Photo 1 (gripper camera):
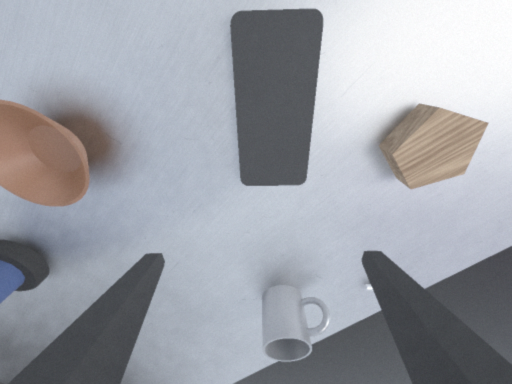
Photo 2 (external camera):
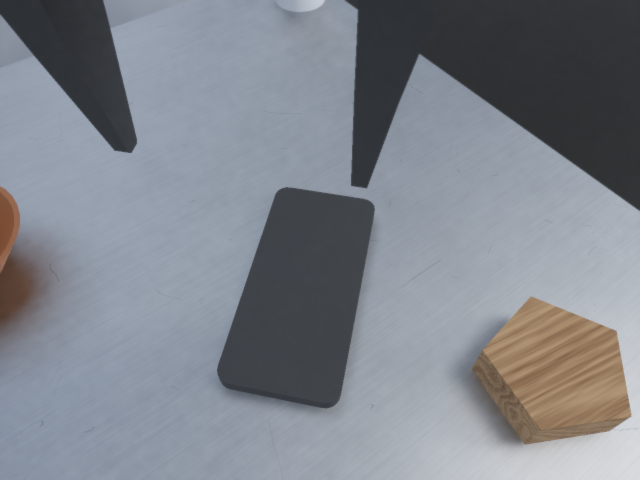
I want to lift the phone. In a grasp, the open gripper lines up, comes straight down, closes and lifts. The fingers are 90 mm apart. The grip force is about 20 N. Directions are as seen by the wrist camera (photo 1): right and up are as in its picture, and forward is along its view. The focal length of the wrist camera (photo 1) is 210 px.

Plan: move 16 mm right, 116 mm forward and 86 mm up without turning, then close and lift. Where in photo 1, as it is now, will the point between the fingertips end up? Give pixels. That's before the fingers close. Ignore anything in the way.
(274, 135)

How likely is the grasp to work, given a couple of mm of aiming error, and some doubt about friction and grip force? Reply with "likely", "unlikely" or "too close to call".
too close to call

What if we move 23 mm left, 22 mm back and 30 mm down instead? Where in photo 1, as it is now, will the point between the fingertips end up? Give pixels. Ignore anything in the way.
(198, 361)

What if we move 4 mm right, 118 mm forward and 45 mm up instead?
(262, 176)

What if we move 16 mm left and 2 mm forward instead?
(227, 255)

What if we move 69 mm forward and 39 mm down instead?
(259, 279)
